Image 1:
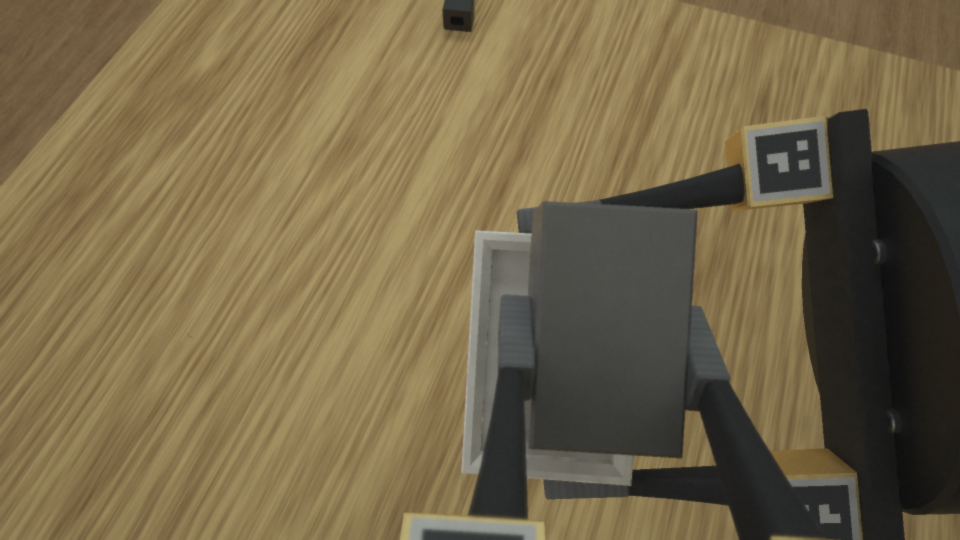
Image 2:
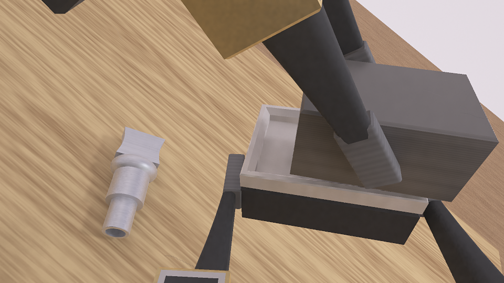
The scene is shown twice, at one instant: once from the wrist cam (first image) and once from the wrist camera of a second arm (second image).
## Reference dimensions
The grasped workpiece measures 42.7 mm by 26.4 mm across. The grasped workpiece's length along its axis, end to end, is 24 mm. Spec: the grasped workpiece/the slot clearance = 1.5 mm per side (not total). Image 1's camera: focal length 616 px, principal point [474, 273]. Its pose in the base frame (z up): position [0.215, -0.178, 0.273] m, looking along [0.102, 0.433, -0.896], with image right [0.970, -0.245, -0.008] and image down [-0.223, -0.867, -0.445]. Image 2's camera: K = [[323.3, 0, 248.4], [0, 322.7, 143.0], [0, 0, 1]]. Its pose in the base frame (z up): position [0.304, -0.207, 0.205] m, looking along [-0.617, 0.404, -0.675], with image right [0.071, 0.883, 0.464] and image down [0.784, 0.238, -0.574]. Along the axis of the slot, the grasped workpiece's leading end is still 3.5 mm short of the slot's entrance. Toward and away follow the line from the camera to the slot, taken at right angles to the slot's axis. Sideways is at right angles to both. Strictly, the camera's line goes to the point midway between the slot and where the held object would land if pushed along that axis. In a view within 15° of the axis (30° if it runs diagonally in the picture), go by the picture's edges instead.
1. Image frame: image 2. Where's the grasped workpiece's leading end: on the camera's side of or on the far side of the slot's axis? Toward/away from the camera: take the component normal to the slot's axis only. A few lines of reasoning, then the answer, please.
Leading end at [365, 154], slot at [331, 144]
Gap along the axis ≈ 3.5 mm
Pushed straight in, it lands at [362, 162]
Its miss has a component of 10.1 px towards the camera
Scale that way ≈ 2.12 px/mm
Offset = 10.1 / 2.12 = 4.8 mm
Answer: camera's side

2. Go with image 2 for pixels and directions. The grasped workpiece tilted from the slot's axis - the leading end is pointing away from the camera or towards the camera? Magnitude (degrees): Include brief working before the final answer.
Leading end at [365, 154]
20 mm back along its center line: [386, 101]
If it were straight, that would be at [382, 100]
The difference has a component of 1.0 px towards the camera
At about 2.13 px/mm, that's 1.0 / 2.13 = 0.5 mm
Its tail end leans asin(0.5 / 20) = 1° that way, so its leading end points away from the camera
Answer: away, 1 degree

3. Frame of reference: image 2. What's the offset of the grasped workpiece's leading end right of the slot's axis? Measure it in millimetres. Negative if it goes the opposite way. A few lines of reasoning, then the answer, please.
Leading end at [365, 154], slot at [331, 144]
Gap along the axis ≈ 3.5 mm
Pushed straight in, it lands at [362, 162]
Its miss has a component of 34.7 px right
Scale that way ≈ 3.28 px/mm
Offset = 34.7 / 3.28 = 10.6 mm
Answer: 10.6

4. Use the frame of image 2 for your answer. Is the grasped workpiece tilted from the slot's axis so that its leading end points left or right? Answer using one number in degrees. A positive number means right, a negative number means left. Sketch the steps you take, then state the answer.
Leading end at [365, 154]
20 mm back along its center line: [386, 101]
If it were straight, that would be at [382, 100]
The difference has a component of 3.9 px right
At about 4.12 px/mm, that's 3.9 / 4.12 = 0.9 mm
Its tail end leans asin(0.9 / 20) = 3° that way, so its leading end points left
Answer: -3

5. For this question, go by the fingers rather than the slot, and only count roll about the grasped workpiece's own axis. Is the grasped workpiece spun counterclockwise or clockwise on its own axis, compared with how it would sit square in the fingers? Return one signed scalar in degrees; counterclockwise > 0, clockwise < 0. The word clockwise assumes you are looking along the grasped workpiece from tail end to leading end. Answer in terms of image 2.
0
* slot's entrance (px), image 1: [553, 359]
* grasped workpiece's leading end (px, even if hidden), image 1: [589, 318]
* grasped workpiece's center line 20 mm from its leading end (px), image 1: [609, 328]
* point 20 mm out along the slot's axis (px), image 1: [562, 379]
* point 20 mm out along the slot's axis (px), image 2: [342, 93]
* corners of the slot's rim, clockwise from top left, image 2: [270, 110], [399, 125], [412, 189], [254, 166]
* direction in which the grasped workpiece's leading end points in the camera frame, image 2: [-0.02, 0.71, 0.71]
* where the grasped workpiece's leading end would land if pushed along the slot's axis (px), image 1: [587, 316]

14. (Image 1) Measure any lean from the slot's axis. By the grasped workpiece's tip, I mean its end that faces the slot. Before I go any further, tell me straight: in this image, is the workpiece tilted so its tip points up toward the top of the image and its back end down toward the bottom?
No

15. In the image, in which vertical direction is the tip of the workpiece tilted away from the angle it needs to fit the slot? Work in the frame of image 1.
Down

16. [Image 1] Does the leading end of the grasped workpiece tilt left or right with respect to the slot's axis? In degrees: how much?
left, 2 degrees

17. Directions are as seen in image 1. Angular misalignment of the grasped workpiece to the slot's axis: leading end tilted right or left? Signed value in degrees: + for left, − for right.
2

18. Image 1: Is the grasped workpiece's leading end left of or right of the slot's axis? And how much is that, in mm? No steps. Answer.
right, 7.1 mm

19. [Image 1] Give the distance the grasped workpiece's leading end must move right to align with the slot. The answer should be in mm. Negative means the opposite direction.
-7.1
